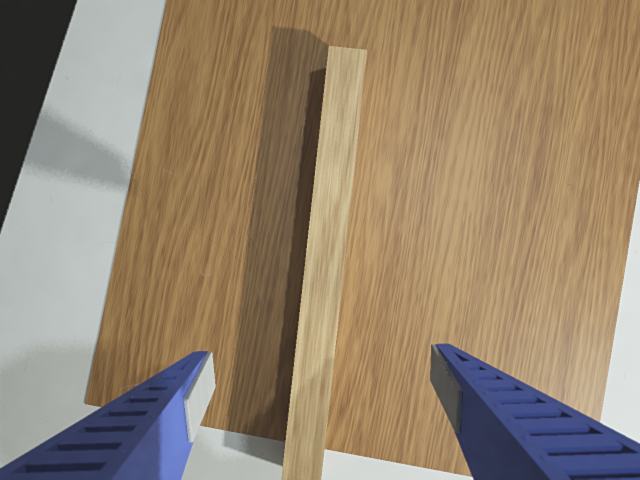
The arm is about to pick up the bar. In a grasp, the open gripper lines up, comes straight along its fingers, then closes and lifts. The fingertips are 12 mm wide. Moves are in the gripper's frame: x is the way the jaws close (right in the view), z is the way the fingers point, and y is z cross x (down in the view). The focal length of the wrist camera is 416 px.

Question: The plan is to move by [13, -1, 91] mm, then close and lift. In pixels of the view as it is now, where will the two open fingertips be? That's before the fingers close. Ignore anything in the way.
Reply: [281, 272] and [408, 268]

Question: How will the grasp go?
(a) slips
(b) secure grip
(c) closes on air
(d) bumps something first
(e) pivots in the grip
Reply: b
